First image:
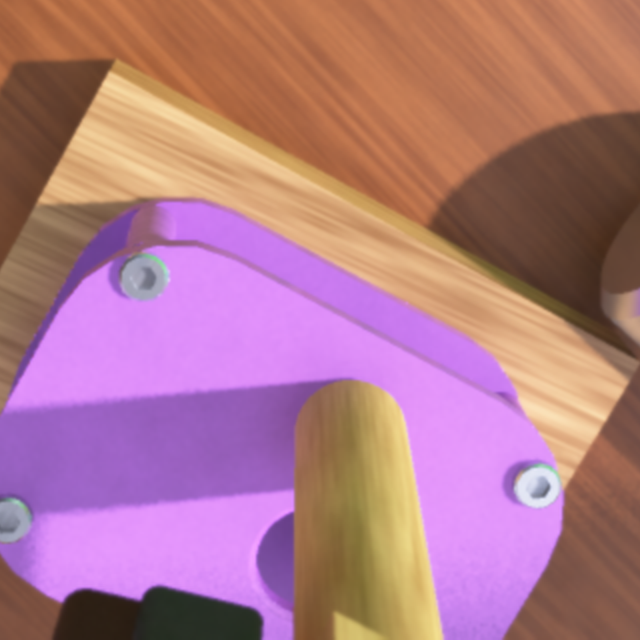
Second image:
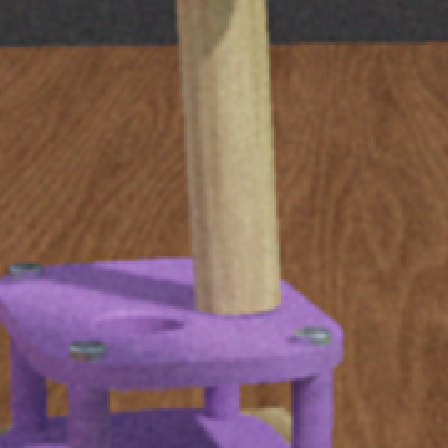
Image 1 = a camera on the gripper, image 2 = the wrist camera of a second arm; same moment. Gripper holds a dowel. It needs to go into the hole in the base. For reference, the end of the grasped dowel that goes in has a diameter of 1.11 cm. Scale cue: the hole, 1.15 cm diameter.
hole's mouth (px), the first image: [313, 564]
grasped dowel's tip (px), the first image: [350, 432]
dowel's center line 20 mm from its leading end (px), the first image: [357, 516]
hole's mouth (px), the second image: [139, 321]
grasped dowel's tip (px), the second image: [238, 304]
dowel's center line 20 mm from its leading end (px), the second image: [229, 152]
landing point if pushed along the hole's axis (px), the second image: [238, 307]
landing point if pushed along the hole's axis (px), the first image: [350, 431]
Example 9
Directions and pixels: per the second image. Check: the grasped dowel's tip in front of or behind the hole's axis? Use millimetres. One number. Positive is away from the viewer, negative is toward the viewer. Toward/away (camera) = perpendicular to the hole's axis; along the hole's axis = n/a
6.8
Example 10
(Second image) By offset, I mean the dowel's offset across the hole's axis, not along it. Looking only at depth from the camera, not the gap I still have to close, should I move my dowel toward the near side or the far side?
Toward the near side.
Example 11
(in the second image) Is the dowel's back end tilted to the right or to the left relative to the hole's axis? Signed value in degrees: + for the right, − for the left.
-3
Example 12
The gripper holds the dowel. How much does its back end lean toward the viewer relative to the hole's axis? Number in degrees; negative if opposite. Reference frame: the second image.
0
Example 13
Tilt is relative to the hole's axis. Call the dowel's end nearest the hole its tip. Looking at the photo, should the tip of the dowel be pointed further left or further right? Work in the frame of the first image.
It should be pointed further left.
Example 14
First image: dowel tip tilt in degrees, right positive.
3
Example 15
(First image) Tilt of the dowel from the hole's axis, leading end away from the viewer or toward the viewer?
toward
